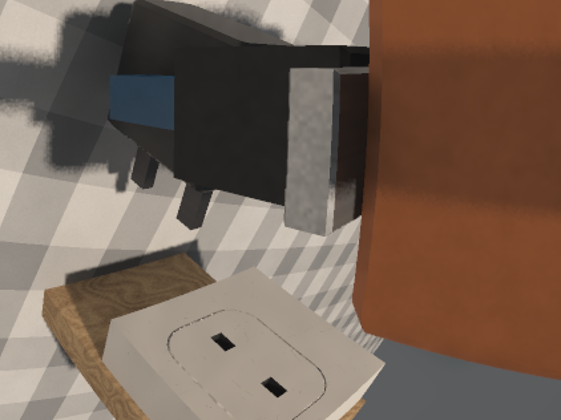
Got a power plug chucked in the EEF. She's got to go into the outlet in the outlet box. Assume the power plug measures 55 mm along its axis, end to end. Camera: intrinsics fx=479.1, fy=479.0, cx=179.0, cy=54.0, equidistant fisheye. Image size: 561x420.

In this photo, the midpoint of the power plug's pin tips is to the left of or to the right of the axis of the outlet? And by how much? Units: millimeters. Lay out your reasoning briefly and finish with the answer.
Leading end at [163, 203], outlet at [247, 364]
Gap along the axis ≈ 36.1 mm
Pushed straight in, it lands at [140, 292]
Its miss has a component of 126.0 px to the left
Scale that way ≈ 3.24 px/mm
Offset = 126.0 / 3.24 = 38.9 mm
So: 38.9 mm left
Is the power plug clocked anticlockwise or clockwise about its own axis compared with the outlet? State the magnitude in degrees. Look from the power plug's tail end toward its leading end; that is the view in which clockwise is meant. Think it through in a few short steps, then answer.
Across its leading end, its midline runs from [135, 179] to [195, 230]
Matched to the outlet, that would run from [136, 178] to [194, 230]
So it's rolled about 2° anticlockwise
So: 2 deg anticlockwise
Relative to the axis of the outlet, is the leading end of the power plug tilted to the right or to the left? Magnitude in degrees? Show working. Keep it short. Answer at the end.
Leading end at [163, 203]
50 mm back along its center line: [208, 38]
If it were straight, that would be at [205, 37]
The difference has a component of 3.5 px to the right
At about 3.85 px/mm, that's 3.5 / 3.85 = 0.9 mm
Its tail end leans asin(0.9 / 50) = 1° that way, so its leading end points to the left
So: 1 deg left
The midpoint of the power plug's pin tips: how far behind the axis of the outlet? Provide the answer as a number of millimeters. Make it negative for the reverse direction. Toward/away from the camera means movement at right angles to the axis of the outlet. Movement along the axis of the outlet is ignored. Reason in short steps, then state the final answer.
Leading end at [163, 203], outlet at [247, 364]
Gap along the axis ≈ 36.1 mm
Pushed straight in, it lands at [140, 292]
Its miss has a component of 35.1 px away from the viewer
Scale that way ≈ 2.16 px/mm
Offset = 35.1 / 2.16 = 16.2 mm
So: +16.2
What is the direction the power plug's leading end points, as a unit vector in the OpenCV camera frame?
[-0.24, 0.94, 0.22]
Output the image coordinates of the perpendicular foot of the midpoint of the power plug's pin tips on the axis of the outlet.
[289, 275]
